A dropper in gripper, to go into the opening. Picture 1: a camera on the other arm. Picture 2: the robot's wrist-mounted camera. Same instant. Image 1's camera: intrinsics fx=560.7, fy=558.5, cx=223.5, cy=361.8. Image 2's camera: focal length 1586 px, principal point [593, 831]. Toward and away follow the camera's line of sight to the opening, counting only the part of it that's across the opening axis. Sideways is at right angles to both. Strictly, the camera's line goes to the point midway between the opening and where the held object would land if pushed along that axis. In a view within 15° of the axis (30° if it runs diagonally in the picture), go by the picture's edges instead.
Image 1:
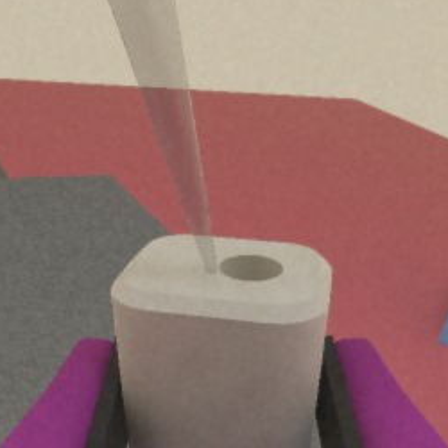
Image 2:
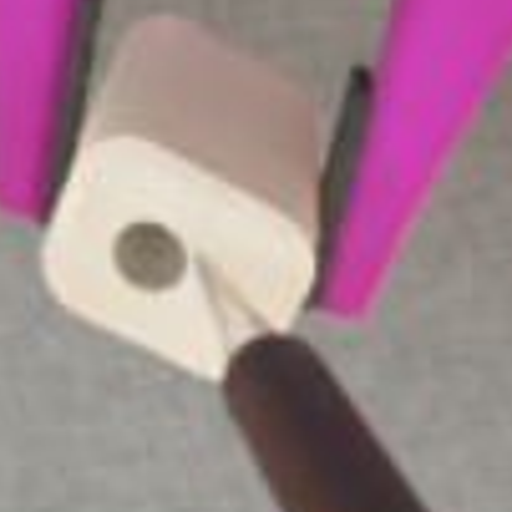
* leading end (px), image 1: [212, 270]
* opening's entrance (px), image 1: [250, 267]
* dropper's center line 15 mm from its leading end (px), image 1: [177, 138]
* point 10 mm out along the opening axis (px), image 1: [254, 176]
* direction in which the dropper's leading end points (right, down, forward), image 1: [0.19, 0.68, 0.71]
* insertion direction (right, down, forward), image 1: [-0.01, 0.83, 0.55]
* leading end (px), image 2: [198, 257]
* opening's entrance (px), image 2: [149, 257]
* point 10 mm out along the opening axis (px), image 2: [138, 303]
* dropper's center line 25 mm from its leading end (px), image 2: [247, 339]
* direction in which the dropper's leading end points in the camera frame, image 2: [-0.36, -0.55, 0.76]
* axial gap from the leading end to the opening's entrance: 0 mm
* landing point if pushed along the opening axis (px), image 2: [198, 256]
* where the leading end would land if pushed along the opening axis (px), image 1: [212, 273]

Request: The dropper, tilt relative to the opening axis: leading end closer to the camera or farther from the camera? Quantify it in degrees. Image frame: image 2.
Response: 12° farther

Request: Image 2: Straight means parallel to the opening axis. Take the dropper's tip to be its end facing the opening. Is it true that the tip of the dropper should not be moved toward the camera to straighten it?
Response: No

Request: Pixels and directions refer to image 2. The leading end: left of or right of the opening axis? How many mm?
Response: 4 mm right

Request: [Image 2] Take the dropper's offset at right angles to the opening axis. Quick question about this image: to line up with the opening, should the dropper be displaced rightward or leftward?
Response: It should be displaced leftward.

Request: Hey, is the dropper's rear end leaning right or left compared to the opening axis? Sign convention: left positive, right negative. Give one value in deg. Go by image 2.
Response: -12

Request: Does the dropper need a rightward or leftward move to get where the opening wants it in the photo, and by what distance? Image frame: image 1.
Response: Rightward, 4 mm

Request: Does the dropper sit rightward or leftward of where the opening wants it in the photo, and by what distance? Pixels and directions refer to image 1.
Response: Leftward, 4 mm
